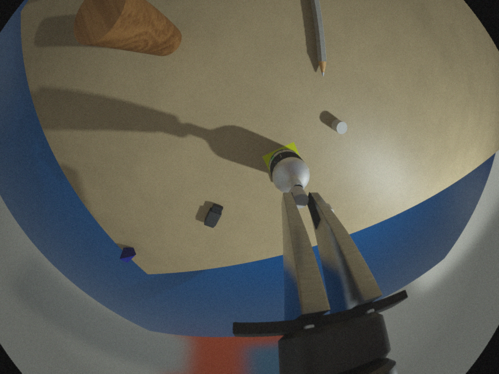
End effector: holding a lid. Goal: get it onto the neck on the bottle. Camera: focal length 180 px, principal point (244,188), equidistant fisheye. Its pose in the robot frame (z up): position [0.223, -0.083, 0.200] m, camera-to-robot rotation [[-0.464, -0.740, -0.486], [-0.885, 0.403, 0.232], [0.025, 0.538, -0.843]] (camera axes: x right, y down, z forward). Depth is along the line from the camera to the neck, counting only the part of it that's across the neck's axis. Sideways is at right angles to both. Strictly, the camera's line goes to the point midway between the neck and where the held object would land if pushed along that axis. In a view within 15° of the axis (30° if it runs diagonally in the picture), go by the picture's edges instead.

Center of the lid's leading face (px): (296,192)
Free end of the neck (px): (298,189)
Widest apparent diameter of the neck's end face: 12 px
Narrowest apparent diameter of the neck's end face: 11 px
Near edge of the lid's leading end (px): (293,186)
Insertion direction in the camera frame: [0.03, -0.46, 0.89]
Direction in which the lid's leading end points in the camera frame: [-0.03, -0.51, 0.86]
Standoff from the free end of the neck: 1 mm
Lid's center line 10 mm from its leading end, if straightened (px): (298,198)
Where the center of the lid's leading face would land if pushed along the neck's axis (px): (295,192)
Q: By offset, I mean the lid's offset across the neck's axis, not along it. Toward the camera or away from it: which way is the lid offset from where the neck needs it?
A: Away
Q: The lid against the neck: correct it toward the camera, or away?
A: toward the camera
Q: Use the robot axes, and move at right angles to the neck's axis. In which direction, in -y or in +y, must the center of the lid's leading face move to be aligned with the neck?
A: -y
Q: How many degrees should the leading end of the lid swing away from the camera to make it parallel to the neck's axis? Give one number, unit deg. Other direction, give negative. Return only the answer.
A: 4.8
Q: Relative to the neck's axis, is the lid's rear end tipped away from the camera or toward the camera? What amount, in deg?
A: Away, 4.8°
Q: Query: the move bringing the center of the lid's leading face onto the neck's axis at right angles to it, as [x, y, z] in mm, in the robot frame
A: [2.5, -3.0, -0.3]
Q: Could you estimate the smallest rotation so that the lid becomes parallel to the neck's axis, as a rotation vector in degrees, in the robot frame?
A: [-1, 5, 0]
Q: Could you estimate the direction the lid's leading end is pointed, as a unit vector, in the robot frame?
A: [-0.03, 0.02, -1.00]
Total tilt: 4.9°
